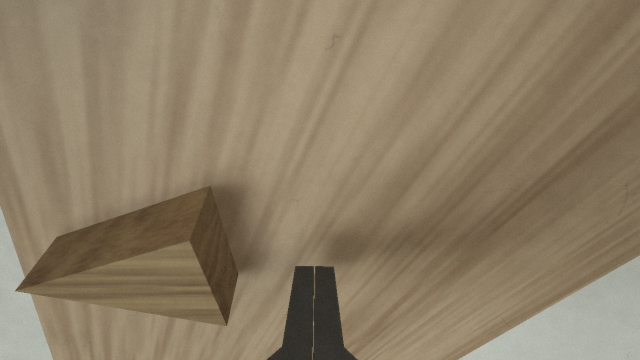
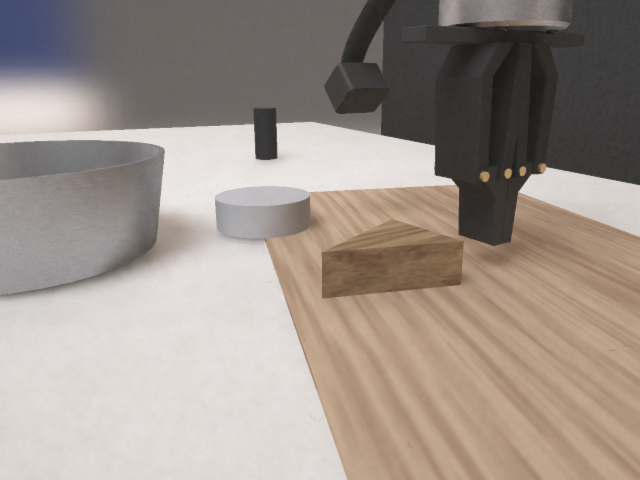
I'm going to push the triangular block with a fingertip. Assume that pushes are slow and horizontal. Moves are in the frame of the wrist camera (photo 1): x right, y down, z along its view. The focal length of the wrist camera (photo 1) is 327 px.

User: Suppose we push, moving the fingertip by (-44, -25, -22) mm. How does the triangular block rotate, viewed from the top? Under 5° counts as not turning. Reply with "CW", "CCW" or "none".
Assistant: CCW

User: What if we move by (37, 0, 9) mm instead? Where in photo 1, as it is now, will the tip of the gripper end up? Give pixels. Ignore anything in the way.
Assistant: (412, 277)
